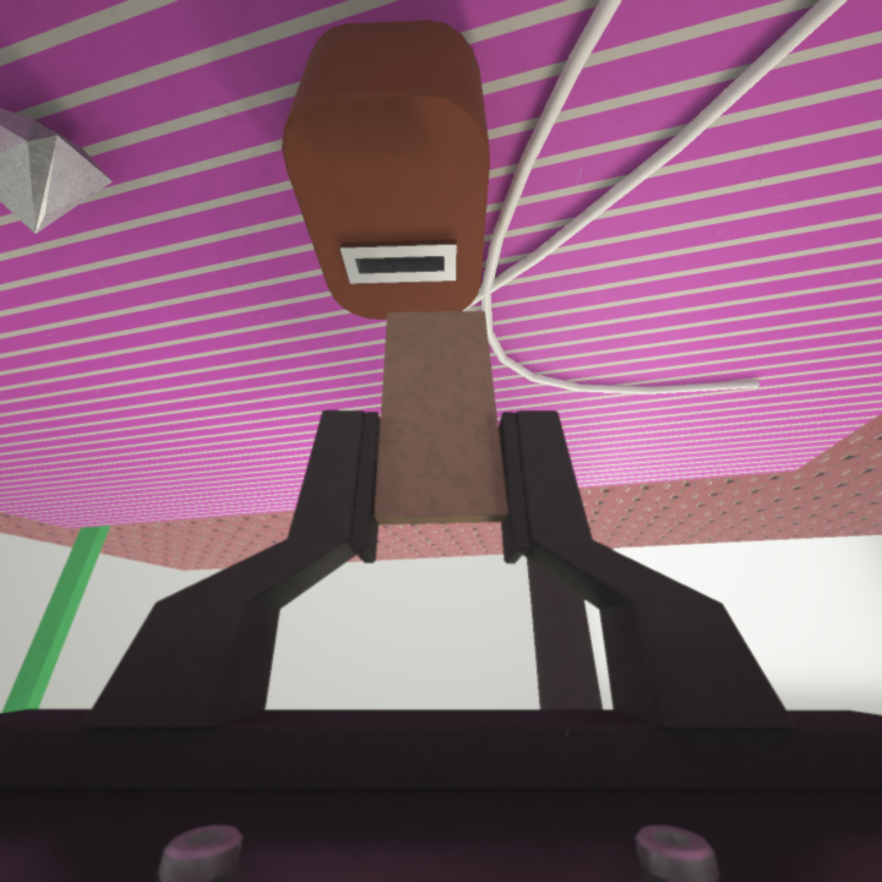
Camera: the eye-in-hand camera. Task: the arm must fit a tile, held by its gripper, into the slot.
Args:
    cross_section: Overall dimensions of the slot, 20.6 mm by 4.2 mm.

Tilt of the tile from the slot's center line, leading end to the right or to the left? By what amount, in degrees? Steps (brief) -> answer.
Leading end at [436, 318]
30 mm back along its center line: [439, 442]
If it were straight, that would be at [436, 444]
The difference has a component of 2.6 px to the right
At about 5.74 px/mm, that's 2.6 / 5.74 = 0.5 mm
Its back end leans asin(0.5 / 30) = 1° that way, so its leading end points to the left
=> 1° left
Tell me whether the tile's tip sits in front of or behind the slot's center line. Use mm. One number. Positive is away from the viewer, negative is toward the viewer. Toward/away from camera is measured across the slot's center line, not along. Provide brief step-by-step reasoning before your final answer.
Leading end at [436, 318], slot at [400, 265]
Gap along the axis ≈ 18.1 mm
Pushed straight in, it lands at [436, 260]
Its miss has a component of 6.5 px toward the viewer
Scale that way ≈ 3.73 px/mm
Offset = 6.5 / 3.73 = 1.7 mm
=> -1.7
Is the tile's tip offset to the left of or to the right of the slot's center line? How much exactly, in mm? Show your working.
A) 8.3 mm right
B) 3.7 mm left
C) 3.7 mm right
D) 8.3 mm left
Leading end at [436, 318], slot at [400, 265]
Gap along the axis ≈ 18.1 mm
Pushed straight in, it lands at [436, 260]
Its miss has a component of 35.4 px to the right
Scale that way ≈ 4.29 px/mm
Offset = 35.4 / 4.29 = 8.3 mm
=> A
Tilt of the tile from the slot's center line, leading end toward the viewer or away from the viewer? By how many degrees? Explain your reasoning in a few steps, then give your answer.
If it were straight, the tile would be seen about 45° from end-on
It's seen about 43° from end-on
Its back end leans 45 - 43 = 2° toward the viewer, so its leading end points away from the viewer
=> 2° away
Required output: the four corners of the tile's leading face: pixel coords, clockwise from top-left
[386, 311], [485, 310], [483, 324], [389, 325]
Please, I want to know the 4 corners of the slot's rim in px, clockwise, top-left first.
[354, 258], [444, 255], [444, 271], [358, 273]
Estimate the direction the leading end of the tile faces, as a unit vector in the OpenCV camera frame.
[-0.02, -0.87, 0.49]
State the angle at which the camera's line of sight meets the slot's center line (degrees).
38
